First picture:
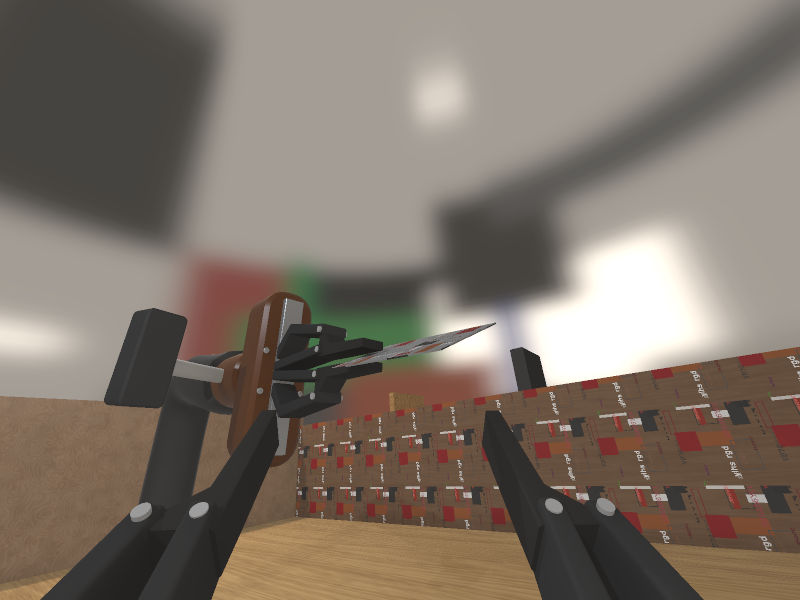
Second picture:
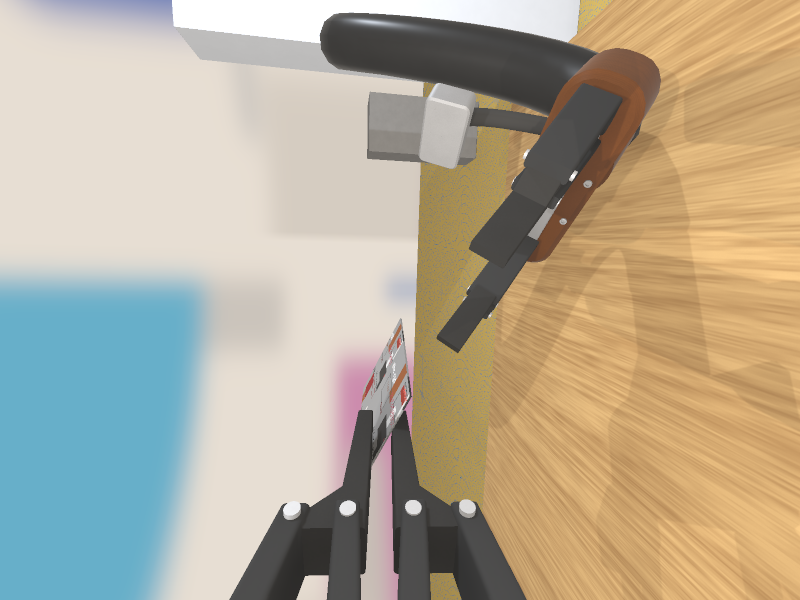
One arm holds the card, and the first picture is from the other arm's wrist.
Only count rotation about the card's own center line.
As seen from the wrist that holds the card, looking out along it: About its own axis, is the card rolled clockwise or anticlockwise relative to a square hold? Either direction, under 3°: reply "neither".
clockwise
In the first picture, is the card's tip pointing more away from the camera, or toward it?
toward
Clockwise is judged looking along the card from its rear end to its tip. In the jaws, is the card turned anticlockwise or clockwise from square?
clockwise
